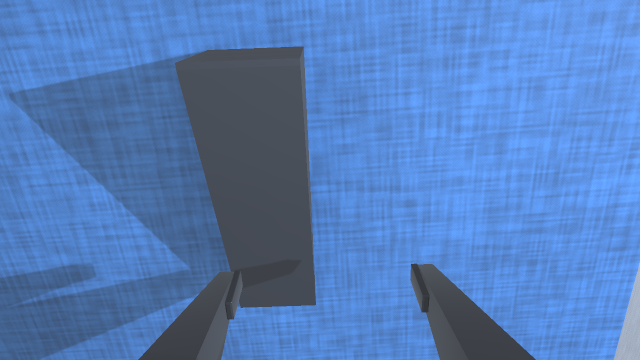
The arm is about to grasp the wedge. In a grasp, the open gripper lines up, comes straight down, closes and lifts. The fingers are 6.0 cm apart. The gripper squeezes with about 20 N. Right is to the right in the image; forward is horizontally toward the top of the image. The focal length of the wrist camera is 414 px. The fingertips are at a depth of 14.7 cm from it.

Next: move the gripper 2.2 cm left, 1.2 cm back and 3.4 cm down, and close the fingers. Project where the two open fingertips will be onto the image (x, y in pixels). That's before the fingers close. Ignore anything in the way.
[207, 254] and [342, 249]

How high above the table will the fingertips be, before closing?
0.4 cm

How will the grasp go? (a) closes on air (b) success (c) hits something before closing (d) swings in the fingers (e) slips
b
